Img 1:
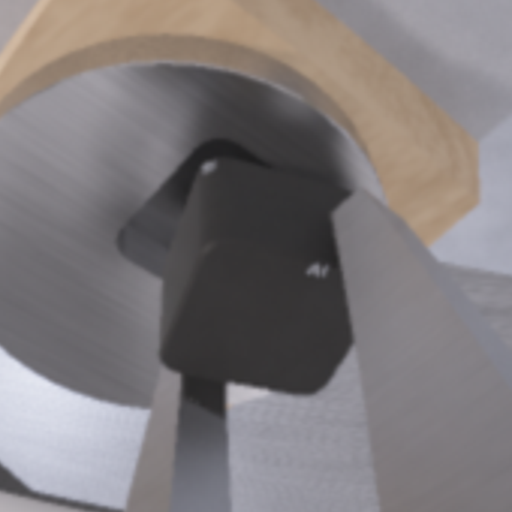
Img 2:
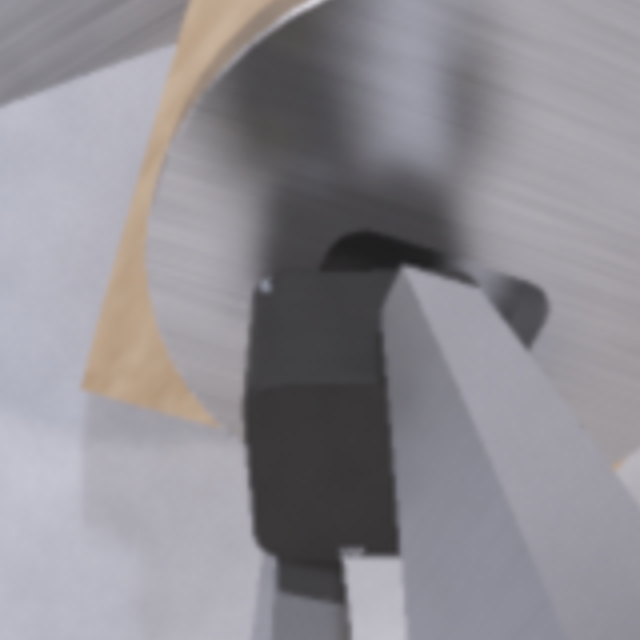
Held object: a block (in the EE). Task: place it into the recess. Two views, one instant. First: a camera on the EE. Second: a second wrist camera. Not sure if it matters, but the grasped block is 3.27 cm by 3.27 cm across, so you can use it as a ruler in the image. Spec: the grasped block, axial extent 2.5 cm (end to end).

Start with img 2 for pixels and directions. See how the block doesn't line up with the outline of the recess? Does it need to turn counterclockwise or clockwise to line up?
clockwise

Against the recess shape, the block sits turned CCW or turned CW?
CCW

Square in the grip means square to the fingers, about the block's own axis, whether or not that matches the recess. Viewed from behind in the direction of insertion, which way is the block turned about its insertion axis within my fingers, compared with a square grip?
Anticlockwise

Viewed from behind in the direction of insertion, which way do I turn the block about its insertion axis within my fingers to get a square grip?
Clockwise

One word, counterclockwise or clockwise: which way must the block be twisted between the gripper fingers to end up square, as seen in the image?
clockwise

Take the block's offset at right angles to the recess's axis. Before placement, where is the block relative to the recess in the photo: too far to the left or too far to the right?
It's too far to the left.

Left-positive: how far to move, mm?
-6.3 mm

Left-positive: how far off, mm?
6.3 mm
